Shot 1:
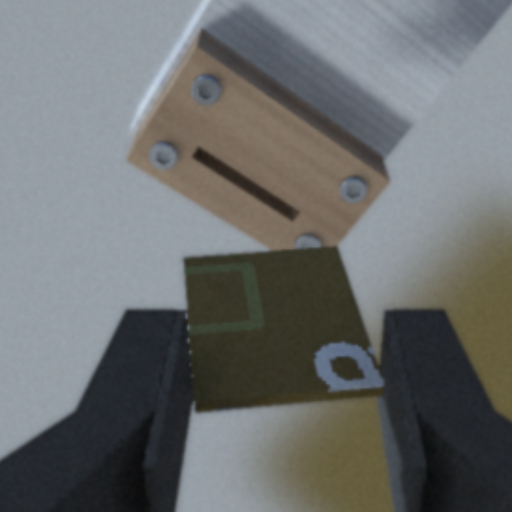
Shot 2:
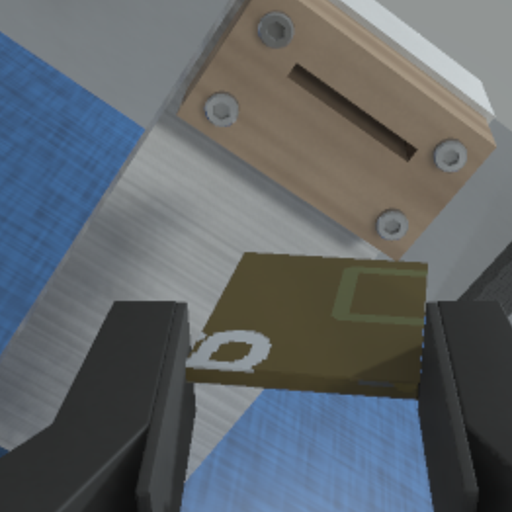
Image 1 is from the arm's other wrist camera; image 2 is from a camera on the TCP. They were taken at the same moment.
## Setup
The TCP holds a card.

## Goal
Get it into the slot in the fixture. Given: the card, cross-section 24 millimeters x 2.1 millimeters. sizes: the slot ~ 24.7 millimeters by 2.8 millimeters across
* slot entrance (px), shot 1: (247, 185)
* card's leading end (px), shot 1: (261, 256)
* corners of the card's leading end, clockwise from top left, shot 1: (182, 256), (337, 245), (336, 256), (183, 267)
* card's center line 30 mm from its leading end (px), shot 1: (288, 388)
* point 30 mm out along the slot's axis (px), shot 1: (244, 256)
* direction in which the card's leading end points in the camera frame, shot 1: [-0.14, -0.65, 0.75]
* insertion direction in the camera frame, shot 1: [-0.02, -0.57, 0.82]
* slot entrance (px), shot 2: (353, 113)
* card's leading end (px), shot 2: (335, 264)
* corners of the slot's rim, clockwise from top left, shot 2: (296, 62), (418, 149), (407, 162), (286, 76)
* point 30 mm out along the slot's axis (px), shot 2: (357, 187)
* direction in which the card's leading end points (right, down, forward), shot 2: [0.14, -0.45, 0.88]
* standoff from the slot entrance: 40.9 mm
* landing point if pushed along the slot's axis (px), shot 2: (335, 149)
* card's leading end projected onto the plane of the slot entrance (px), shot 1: (261, 156)
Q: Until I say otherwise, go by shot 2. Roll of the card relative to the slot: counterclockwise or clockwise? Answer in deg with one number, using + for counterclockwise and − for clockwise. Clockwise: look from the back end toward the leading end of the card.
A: 35
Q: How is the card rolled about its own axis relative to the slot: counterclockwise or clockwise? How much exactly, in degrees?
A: counterclockwise, 35 deg
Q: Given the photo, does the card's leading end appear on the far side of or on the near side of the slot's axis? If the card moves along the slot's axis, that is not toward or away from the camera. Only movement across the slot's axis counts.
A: far side
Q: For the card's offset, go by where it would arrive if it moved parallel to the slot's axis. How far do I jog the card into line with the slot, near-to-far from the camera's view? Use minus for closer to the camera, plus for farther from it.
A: -5.9 mm
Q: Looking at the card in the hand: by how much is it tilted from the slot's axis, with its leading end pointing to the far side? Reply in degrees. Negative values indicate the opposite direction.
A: 6
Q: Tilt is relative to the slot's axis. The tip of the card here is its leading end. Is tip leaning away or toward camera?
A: away
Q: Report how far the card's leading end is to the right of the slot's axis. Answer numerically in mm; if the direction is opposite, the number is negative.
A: -3.2
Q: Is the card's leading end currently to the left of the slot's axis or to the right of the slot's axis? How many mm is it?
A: left, 3.2 mm
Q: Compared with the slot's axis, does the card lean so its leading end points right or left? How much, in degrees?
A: right, 6 deg
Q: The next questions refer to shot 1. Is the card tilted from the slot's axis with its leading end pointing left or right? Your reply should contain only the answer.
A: left
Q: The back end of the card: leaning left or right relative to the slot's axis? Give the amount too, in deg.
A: right, 7 deg
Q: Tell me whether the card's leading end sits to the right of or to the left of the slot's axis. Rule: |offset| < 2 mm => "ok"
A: right
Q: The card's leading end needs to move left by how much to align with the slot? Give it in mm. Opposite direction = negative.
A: 2.7
